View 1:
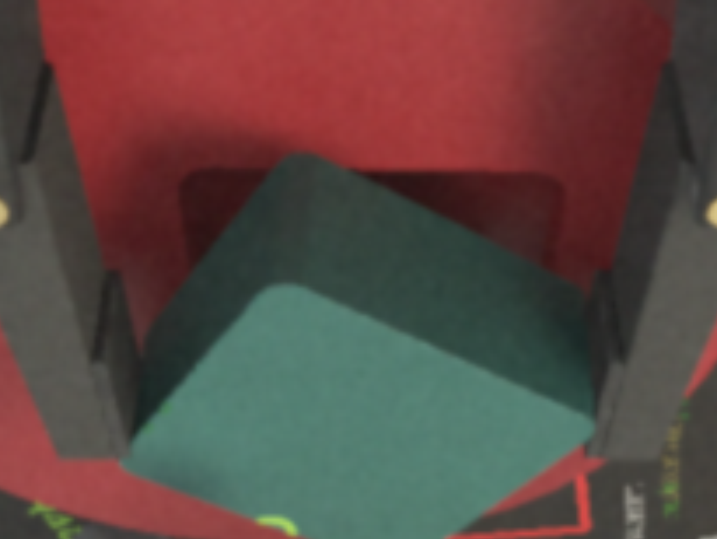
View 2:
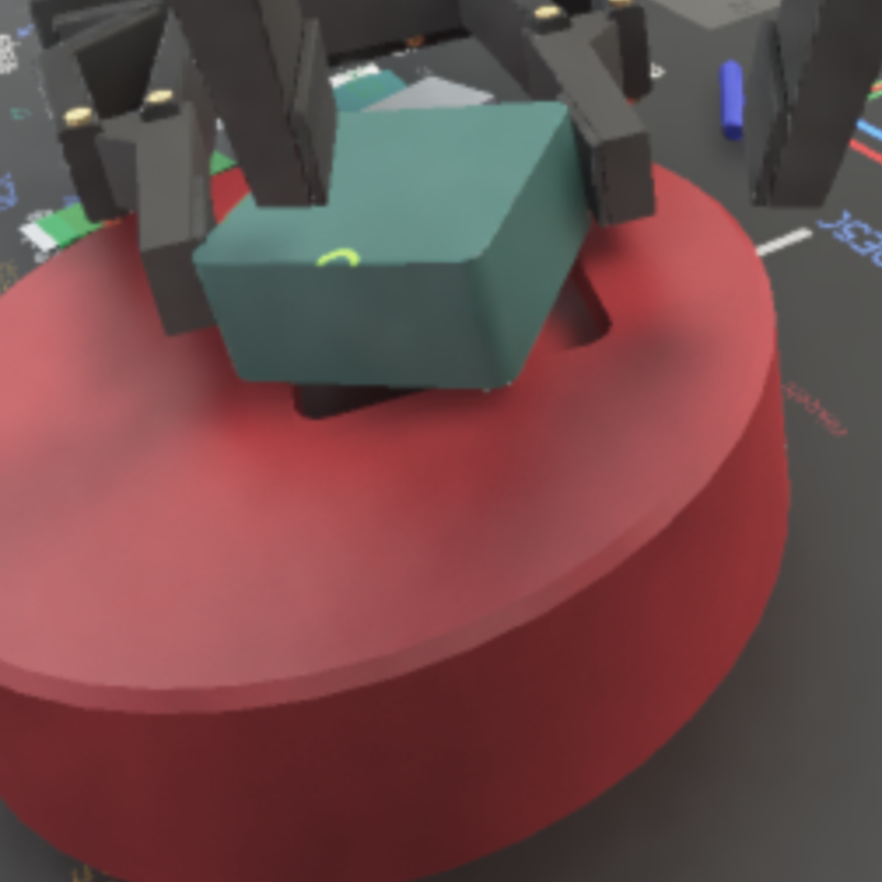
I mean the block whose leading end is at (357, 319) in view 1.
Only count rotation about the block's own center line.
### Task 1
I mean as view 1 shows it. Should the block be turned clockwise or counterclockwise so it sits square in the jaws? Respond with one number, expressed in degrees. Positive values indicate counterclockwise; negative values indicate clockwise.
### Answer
32
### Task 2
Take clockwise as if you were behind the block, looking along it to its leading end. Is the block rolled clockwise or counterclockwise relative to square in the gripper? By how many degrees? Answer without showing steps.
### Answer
32° clockwise
